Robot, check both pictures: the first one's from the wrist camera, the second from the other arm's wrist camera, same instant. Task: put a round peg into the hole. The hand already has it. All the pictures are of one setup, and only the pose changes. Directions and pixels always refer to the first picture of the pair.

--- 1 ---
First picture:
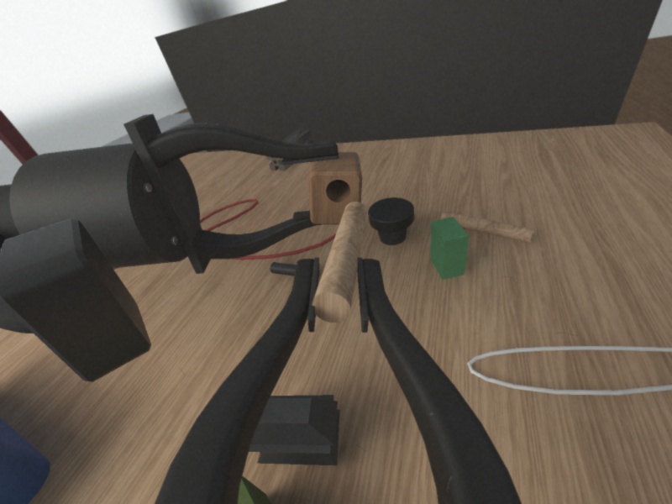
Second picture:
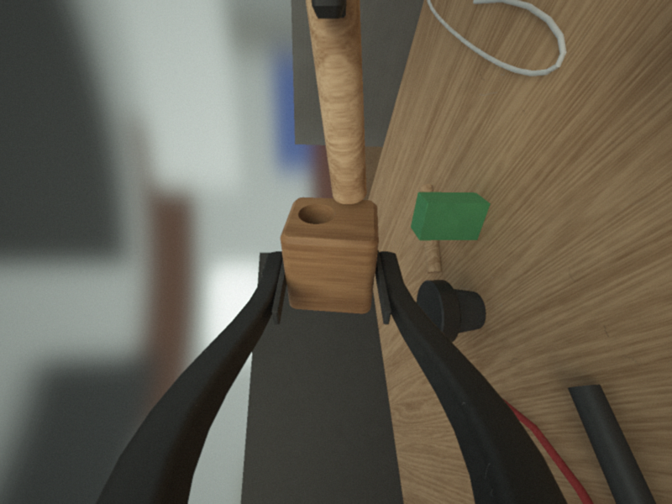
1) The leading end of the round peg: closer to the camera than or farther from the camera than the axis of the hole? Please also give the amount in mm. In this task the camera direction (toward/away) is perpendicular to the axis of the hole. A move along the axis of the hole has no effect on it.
11.3 mm farther

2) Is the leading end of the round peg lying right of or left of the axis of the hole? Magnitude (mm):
8.7 mm right

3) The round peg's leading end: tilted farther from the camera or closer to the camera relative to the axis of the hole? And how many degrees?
6 degrees farther

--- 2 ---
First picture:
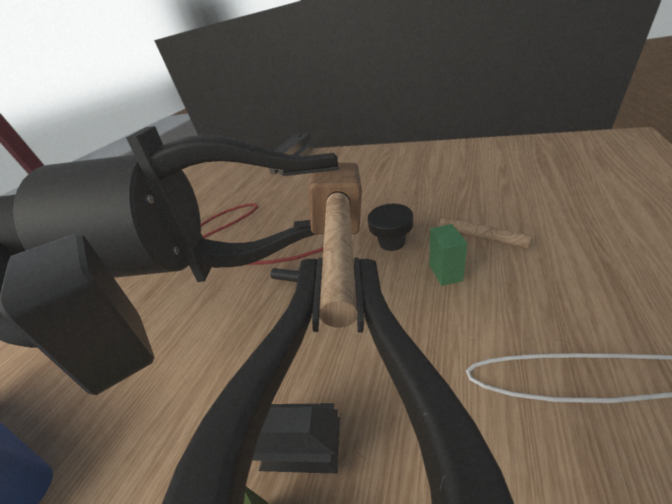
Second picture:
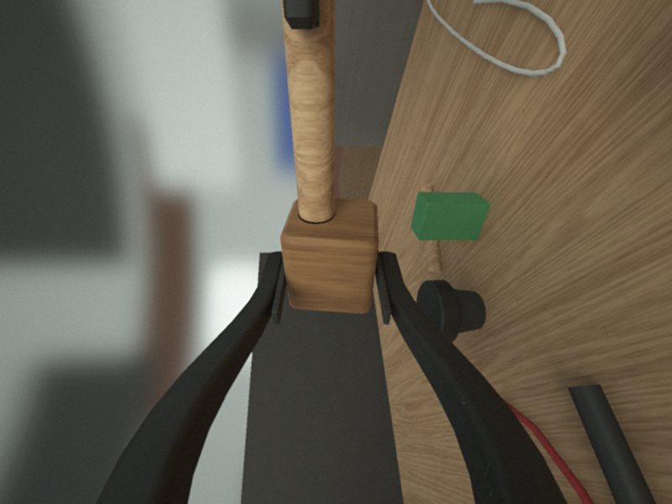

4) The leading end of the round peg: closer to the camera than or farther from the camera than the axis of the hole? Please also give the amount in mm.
0.1 mm farther

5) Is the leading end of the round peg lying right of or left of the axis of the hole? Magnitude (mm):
0.2 mm left

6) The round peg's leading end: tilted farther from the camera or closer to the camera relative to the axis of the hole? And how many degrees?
0 degrees
